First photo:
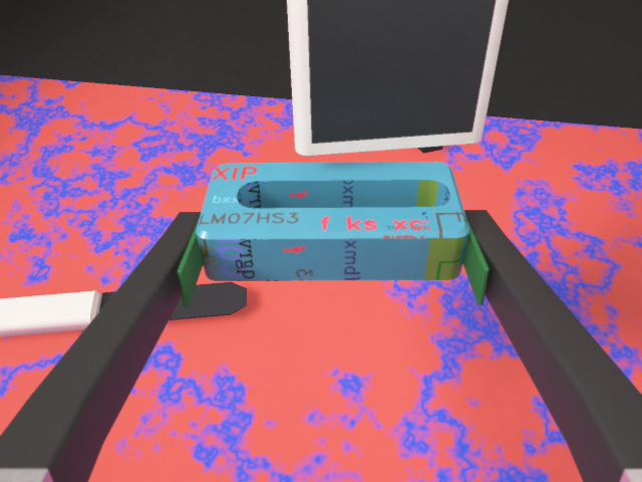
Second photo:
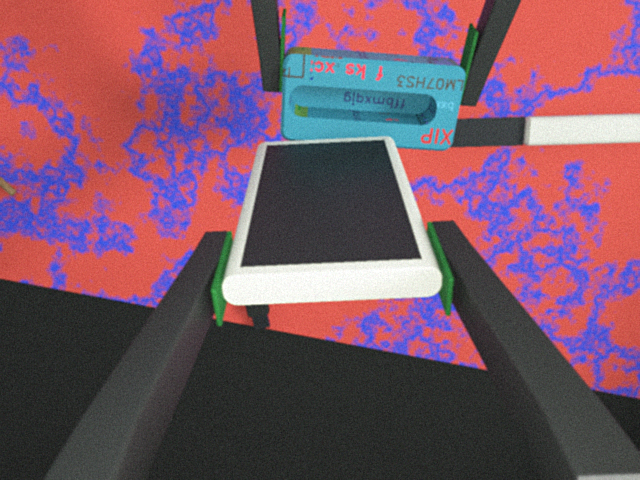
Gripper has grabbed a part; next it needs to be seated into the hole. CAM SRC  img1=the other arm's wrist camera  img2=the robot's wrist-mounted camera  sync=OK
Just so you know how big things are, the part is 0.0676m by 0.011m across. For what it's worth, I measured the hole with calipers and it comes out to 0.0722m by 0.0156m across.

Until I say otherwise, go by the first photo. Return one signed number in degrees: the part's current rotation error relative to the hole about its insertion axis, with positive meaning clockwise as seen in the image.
-7

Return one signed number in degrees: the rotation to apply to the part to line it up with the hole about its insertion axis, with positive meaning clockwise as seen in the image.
7

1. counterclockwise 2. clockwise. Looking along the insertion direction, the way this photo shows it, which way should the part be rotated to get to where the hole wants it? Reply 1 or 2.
2

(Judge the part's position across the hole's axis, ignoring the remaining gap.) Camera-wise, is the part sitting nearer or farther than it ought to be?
farther

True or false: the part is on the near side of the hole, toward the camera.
False

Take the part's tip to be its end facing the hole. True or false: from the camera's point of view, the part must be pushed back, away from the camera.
False

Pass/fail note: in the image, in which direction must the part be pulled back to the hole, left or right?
Left

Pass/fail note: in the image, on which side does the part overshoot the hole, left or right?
Right
